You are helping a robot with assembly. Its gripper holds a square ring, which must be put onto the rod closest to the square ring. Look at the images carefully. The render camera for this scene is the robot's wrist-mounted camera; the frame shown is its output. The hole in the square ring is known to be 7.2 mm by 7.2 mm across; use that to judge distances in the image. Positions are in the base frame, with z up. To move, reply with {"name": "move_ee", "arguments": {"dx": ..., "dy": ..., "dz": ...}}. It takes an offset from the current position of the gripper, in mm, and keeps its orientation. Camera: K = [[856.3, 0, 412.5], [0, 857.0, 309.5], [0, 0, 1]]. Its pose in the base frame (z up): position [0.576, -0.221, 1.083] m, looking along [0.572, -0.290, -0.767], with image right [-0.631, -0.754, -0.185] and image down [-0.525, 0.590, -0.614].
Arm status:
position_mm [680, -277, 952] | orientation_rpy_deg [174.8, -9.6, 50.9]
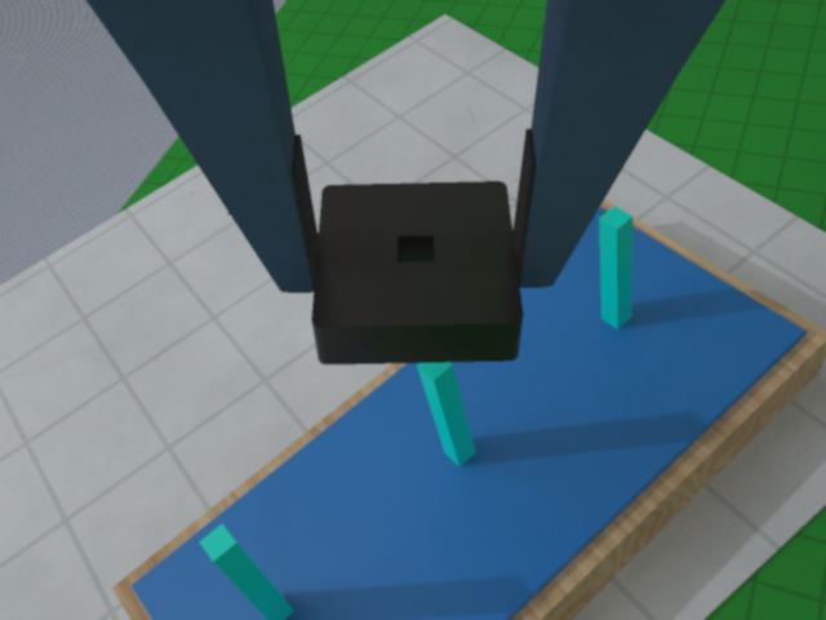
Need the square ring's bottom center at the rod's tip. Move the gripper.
{"name": "move_ee", "arguments": {"dx": 2, "dy": 0, "dz": -30}}
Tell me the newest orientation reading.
[174.8, -9.6, 50.9]
